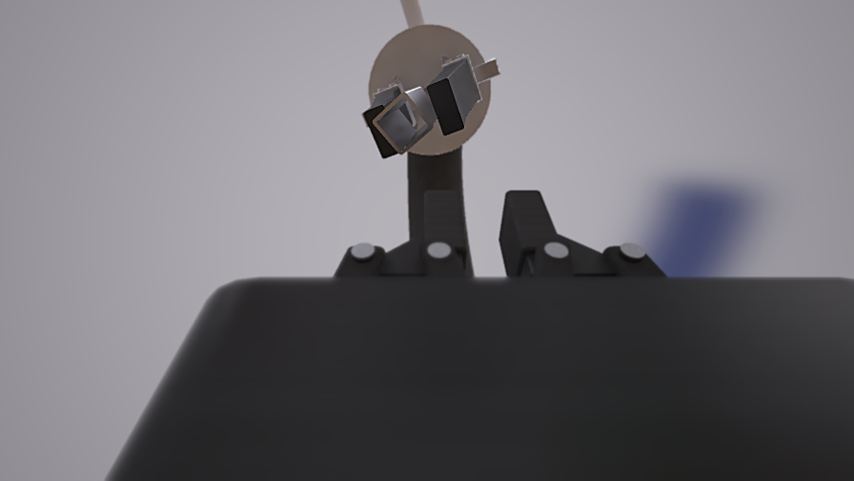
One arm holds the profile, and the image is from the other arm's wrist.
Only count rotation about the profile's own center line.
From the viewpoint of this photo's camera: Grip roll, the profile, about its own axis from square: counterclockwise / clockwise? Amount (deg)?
20 degrees counterclockwise
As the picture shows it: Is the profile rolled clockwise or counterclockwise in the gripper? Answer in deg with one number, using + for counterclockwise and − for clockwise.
20
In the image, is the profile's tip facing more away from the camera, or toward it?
Toward
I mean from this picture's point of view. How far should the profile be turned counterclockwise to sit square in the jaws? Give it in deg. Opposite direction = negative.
-20
